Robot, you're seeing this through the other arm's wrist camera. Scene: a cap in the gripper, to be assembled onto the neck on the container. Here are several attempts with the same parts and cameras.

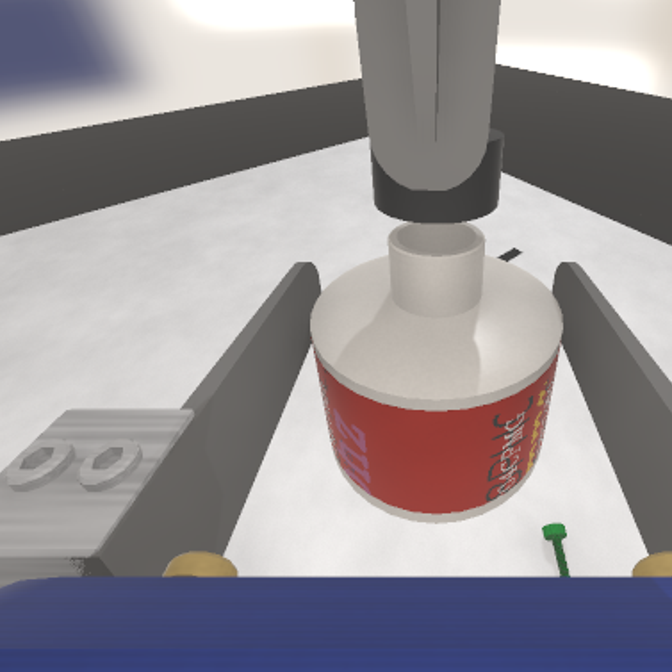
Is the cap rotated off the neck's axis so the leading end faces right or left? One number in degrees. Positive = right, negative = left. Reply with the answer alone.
0
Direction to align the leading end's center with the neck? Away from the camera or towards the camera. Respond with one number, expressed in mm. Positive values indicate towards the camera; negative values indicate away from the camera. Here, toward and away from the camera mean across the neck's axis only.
-0.1
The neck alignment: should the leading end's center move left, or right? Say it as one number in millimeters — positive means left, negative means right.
-0.1
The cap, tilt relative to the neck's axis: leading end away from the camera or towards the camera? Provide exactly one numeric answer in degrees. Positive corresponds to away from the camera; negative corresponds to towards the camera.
0
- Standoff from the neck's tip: 8.7 mm

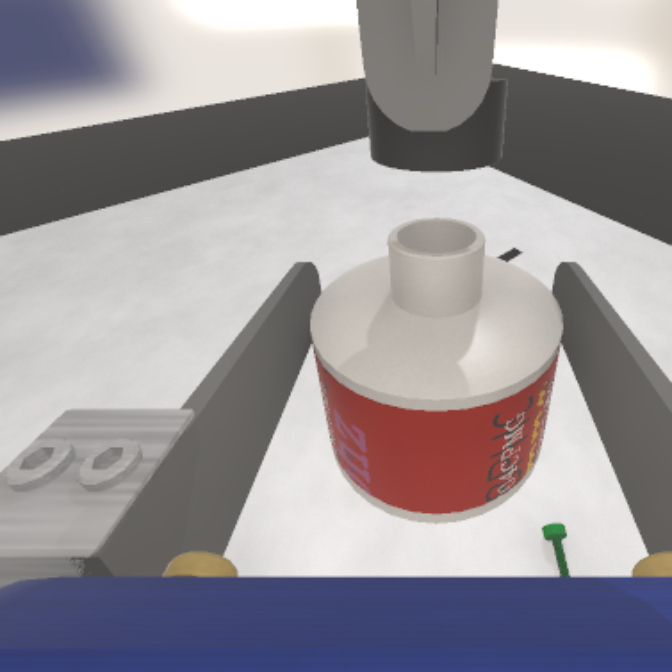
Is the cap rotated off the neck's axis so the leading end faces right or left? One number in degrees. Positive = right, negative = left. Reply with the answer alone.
0
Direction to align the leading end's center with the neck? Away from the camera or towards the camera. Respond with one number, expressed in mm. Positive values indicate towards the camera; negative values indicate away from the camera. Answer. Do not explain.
0.0
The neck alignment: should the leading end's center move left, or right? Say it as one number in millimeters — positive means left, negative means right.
0.0
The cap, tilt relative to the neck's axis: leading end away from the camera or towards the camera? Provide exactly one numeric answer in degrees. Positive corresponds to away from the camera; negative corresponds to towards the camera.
0
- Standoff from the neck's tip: 19.2 mm

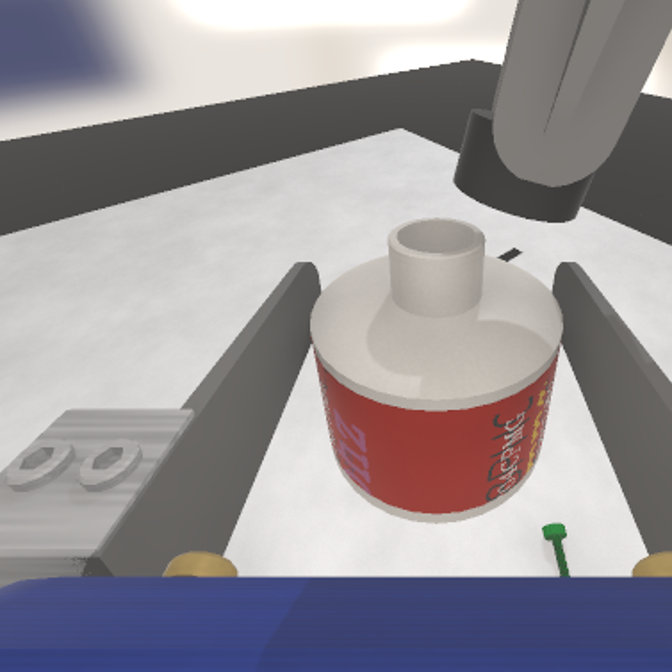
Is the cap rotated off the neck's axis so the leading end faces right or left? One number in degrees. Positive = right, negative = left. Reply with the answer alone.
-13
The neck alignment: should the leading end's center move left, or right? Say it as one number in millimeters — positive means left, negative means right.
17.7
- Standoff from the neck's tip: 10.5 mm

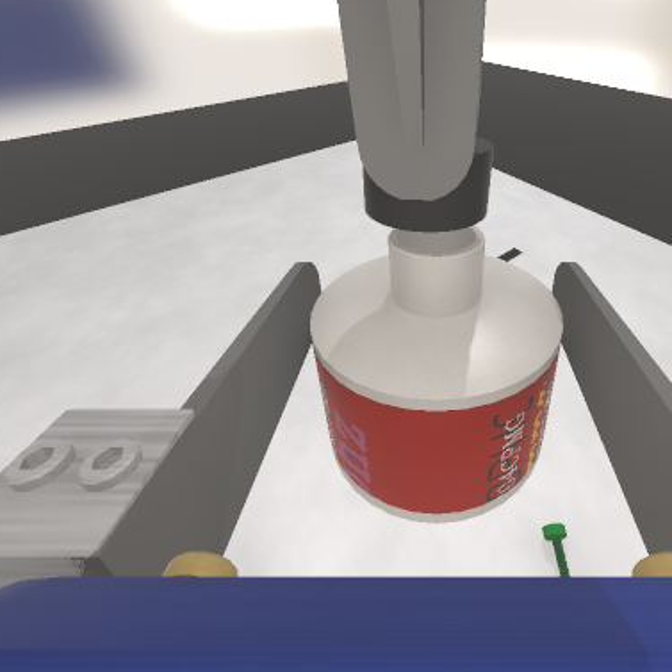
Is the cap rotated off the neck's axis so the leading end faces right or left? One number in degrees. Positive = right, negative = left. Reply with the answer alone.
-2
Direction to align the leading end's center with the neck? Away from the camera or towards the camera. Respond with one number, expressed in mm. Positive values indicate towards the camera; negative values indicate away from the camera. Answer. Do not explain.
0.5
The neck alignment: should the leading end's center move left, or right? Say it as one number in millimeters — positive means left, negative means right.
-2.4
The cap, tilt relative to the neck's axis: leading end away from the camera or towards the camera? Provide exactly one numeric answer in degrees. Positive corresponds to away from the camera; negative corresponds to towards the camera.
0
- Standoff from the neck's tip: 6.7 mm

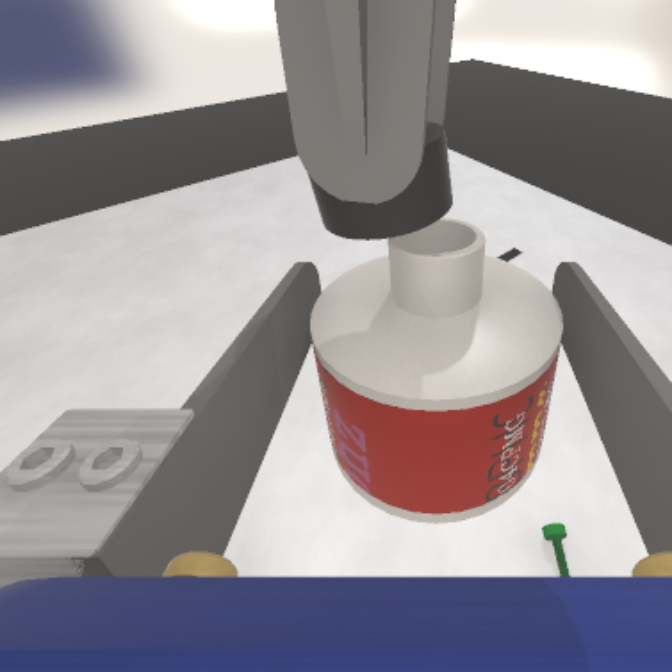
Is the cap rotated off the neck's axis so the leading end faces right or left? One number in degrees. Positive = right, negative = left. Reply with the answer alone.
7
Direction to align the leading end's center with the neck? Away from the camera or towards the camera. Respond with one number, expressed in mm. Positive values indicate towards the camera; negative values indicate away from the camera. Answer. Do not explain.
-4.3
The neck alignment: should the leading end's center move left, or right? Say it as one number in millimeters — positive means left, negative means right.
-10.9
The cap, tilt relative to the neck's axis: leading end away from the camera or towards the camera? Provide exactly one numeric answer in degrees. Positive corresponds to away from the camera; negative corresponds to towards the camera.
4
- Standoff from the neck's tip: 8.7 mm

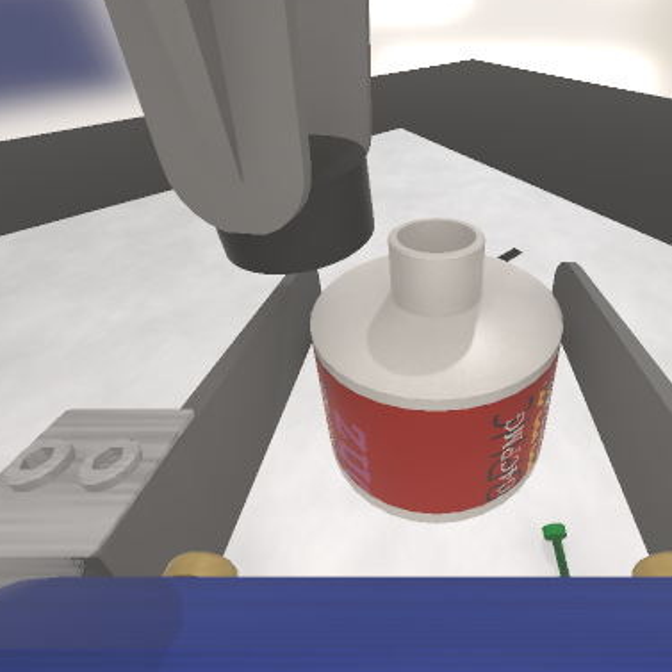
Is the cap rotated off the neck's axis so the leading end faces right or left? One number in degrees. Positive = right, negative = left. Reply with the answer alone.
2
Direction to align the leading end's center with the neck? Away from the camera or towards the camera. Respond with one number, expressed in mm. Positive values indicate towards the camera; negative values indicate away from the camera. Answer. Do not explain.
-9.2
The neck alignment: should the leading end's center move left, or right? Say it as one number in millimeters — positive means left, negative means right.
-28.9
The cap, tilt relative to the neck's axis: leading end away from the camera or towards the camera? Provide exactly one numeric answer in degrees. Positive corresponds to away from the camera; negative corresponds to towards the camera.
7
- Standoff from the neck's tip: 6.8 mm

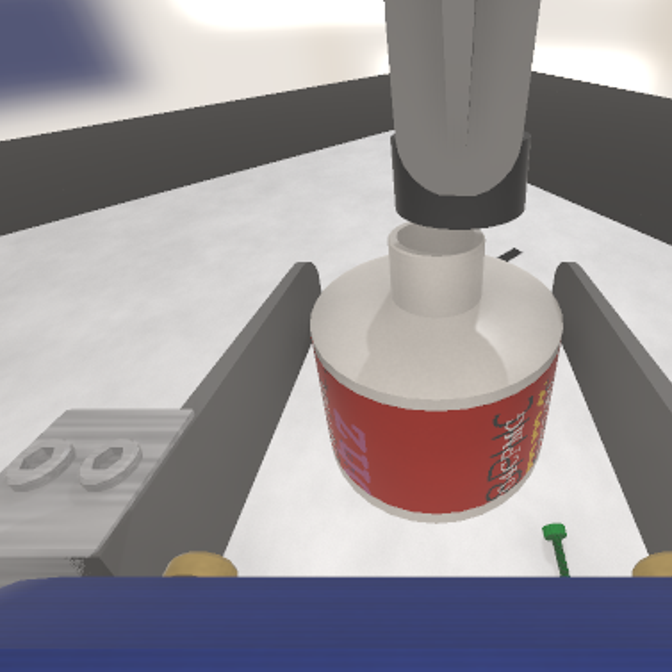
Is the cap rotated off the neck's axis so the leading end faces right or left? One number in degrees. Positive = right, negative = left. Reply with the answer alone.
1
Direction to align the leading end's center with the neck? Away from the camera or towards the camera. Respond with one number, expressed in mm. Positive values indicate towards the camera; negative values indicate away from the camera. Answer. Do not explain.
-3.7
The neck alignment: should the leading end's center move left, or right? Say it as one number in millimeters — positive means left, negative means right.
5.3
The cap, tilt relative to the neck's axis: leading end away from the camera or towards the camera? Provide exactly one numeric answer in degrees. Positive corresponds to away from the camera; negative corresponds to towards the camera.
-1
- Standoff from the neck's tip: 8.8 mm
